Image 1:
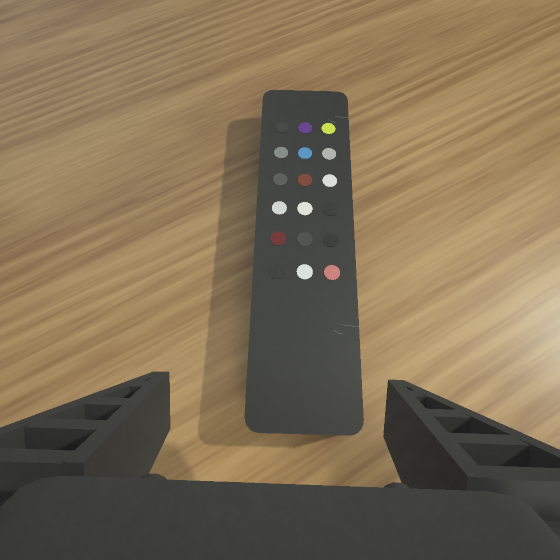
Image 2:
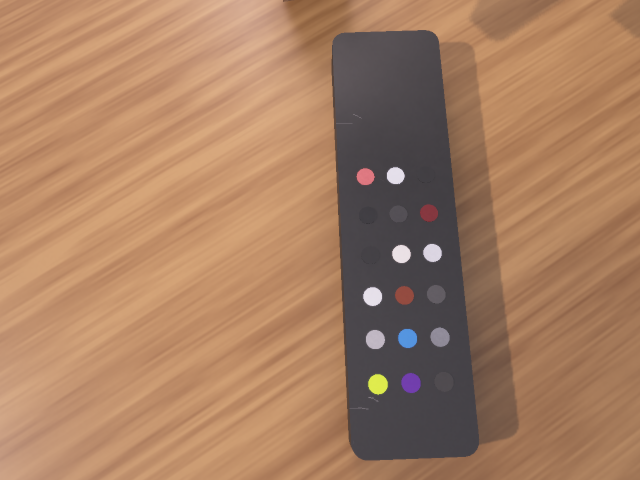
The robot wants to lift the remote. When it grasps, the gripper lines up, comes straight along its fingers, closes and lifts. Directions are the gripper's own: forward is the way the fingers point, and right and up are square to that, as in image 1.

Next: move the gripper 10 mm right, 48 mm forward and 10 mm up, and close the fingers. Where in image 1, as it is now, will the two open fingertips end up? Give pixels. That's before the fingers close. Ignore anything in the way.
[232, 319] and [380, 324]

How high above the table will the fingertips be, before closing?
25 mm

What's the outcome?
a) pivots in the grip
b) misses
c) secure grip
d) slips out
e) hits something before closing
b

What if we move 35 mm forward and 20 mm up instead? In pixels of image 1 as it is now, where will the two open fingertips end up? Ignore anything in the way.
[198, 301] and [363, 307]

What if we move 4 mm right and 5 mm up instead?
[184, 382] and [402, 390]

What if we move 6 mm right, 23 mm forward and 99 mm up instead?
[210, 46] and [412, 52]

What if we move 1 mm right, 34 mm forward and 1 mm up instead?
[201, 352] and [364, 358]

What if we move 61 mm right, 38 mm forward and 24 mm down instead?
[360, 417] and [513, 423]

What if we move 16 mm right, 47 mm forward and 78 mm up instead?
[251, 140] and [412, 145]

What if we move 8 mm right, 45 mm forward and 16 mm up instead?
[225, 306] and [377, 311]

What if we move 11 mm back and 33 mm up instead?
[153, 290] and [409, 299]
